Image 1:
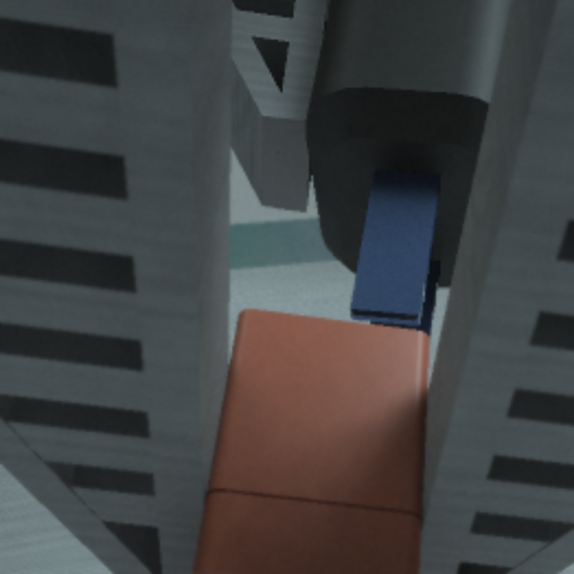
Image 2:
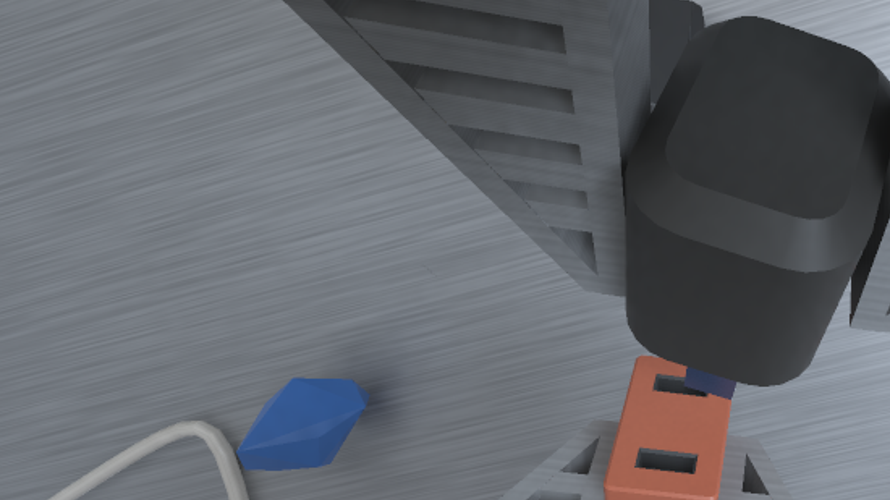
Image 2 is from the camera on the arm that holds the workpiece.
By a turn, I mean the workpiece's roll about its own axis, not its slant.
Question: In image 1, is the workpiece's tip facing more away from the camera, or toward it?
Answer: toward
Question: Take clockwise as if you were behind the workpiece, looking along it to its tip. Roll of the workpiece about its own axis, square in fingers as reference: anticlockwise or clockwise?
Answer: clockwise
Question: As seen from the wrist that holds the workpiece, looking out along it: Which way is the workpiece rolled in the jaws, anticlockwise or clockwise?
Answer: clockwise
